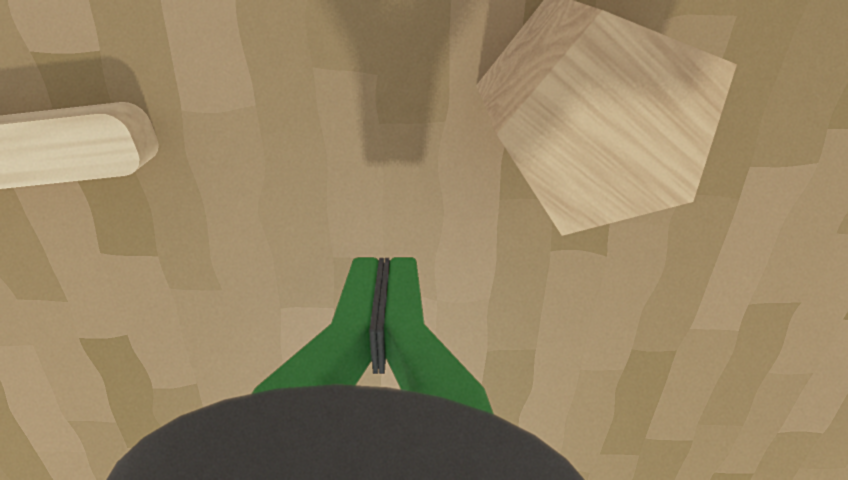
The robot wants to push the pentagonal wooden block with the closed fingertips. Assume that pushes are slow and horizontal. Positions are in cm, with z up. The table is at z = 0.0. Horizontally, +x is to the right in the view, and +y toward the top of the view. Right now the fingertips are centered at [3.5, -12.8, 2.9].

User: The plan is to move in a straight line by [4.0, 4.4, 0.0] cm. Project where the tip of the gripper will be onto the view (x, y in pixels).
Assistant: [548, 124]

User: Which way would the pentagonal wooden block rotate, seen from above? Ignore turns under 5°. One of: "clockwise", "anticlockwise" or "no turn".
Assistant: clockwise

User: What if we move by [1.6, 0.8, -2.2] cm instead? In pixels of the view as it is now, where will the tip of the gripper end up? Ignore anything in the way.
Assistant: [441, 216]

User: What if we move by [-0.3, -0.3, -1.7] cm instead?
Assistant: [379, 256]

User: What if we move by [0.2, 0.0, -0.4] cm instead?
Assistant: [391, 269]

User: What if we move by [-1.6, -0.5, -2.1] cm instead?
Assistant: [341, 254]

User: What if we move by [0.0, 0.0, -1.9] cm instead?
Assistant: [389, 243]
